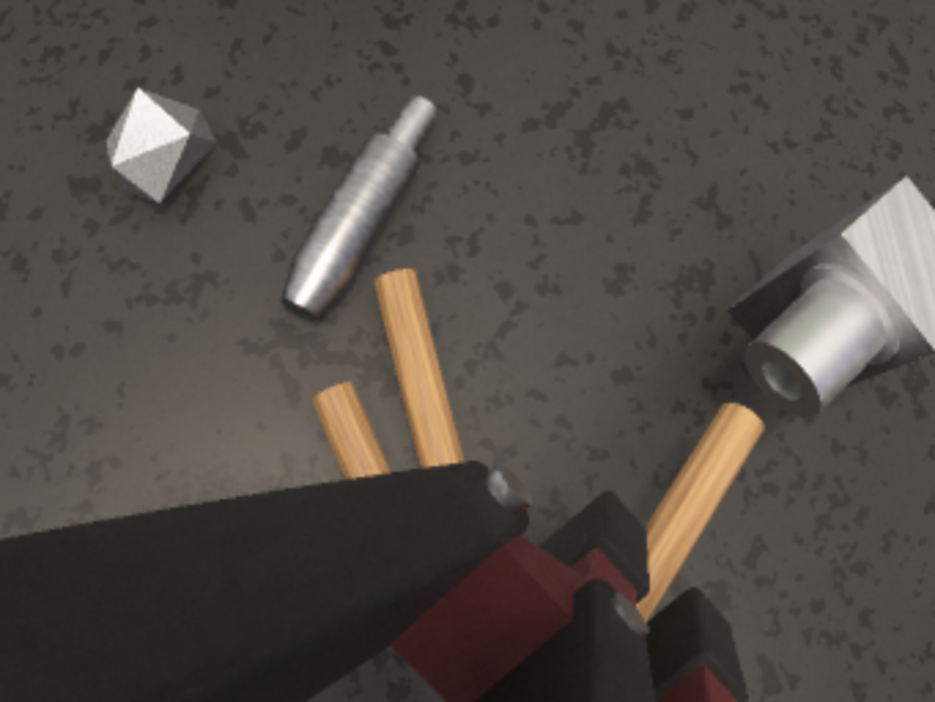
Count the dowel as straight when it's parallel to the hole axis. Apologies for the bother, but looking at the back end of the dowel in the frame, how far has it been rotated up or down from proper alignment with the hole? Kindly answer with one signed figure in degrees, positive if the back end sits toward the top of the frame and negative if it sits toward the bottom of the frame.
-12°
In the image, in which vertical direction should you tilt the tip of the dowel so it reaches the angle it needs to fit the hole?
Down
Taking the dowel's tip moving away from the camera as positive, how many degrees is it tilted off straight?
3°
